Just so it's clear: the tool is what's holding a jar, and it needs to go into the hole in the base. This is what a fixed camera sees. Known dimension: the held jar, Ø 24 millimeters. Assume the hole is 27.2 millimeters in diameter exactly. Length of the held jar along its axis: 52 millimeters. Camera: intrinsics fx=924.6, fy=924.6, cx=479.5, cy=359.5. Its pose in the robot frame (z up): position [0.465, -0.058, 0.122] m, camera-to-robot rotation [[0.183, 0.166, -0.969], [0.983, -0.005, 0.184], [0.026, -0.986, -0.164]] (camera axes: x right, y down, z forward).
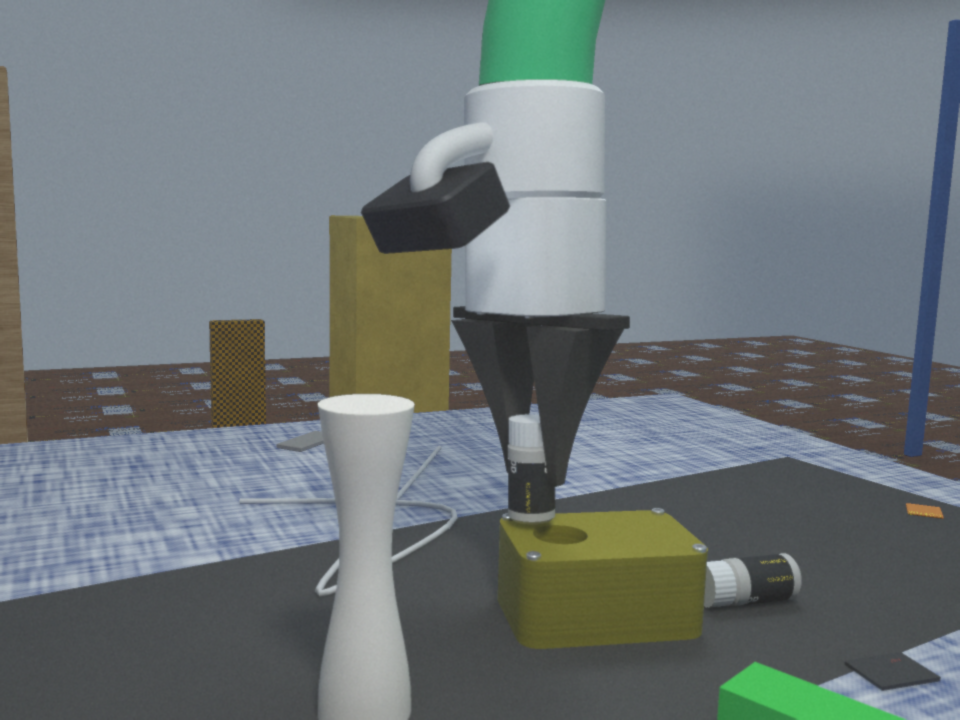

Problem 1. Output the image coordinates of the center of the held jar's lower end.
[531, 518]
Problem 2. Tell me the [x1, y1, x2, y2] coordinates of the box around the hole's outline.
[533, 525, 587, 544]
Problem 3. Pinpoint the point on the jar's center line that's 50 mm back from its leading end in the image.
[531, 422]
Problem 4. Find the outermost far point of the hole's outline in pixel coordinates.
[560, 525]
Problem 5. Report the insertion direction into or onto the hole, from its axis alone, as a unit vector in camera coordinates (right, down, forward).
[-0.03, 0.99, 0.16]
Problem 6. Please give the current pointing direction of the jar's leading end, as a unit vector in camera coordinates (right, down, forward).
[0.01, 0.99, 0.13]
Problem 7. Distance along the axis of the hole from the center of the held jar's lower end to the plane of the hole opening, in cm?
0.32 cm
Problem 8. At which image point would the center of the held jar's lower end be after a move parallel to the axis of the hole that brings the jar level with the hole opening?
[531, 524]
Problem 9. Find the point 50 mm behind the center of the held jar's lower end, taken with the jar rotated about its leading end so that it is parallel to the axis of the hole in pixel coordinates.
[535, 422]
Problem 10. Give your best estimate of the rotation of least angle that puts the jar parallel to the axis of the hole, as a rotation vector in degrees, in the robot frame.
[-2, 2, 0]
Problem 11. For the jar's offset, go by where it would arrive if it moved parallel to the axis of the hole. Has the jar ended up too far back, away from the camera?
Yes
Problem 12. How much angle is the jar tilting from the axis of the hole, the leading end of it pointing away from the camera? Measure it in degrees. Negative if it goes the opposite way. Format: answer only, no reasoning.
-2.0
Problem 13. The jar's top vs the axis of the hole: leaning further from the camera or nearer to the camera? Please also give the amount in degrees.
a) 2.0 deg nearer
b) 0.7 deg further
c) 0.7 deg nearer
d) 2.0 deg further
d
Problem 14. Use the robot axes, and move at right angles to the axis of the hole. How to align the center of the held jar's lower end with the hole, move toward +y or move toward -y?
+y
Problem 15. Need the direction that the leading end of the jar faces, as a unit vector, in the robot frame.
[0.04, 0.03, -1.00]
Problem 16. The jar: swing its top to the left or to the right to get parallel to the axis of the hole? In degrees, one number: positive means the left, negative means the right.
-2.2
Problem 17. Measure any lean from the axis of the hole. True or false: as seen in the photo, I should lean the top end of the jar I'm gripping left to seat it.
False
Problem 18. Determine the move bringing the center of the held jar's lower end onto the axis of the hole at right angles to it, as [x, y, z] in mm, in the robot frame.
[15.8, 10.9, 0.0]
